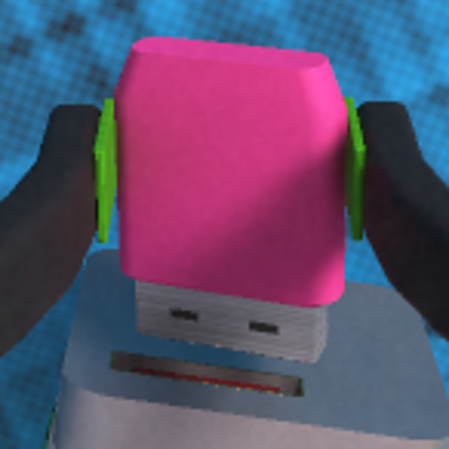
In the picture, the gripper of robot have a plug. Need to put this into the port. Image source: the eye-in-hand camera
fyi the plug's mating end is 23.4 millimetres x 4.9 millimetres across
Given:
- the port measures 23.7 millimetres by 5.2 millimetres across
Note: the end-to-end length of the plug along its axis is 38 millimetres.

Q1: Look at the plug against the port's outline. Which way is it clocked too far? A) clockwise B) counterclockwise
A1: A

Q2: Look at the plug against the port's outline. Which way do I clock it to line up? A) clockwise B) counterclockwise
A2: B

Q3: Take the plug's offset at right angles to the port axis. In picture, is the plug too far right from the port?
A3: Yes

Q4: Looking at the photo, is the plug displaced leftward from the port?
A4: No

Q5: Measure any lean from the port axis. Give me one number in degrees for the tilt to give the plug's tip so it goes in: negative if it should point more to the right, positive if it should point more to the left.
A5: +9°

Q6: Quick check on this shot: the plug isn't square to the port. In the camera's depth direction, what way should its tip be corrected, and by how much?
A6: Toward the camera, 6°

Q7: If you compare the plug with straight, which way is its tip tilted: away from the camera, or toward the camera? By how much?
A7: Away from the camera, 6 degrees

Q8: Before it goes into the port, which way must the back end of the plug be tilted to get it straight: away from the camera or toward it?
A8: The back end must be tilted 6° away from the camera.

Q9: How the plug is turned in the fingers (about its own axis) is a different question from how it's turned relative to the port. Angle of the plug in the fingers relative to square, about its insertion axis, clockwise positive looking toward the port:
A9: +21°
